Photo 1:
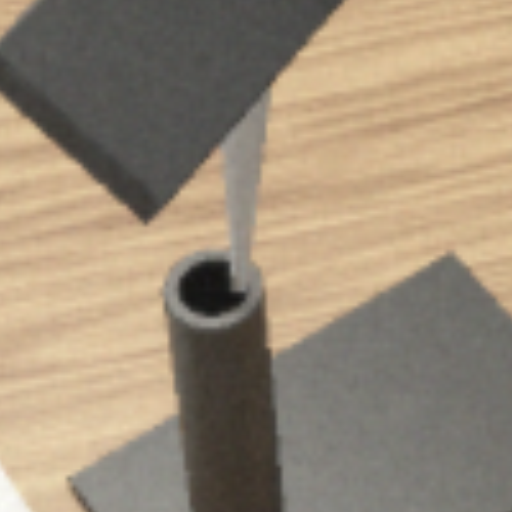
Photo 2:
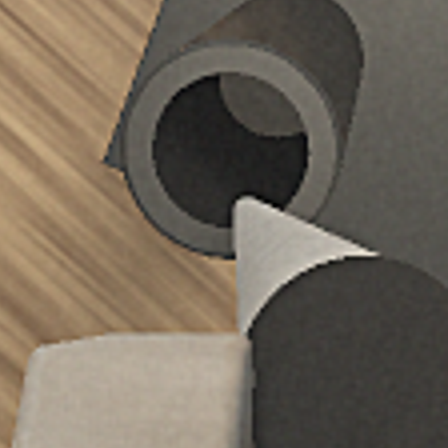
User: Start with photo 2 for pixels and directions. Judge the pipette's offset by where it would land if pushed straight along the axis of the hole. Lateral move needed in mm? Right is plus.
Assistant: -1.2 mm

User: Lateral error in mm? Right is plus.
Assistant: 1.2 mm

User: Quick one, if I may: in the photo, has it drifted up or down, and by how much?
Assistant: Down, 3.9 mm

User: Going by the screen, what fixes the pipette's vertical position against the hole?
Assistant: Bring it higher

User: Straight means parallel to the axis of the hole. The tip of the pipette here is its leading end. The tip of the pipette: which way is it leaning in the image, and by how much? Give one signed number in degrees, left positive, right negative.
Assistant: 9°

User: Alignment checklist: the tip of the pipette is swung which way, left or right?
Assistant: left

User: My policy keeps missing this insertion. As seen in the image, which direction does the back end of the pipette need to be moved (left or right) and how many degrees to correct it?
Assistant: Left, 9 degrees
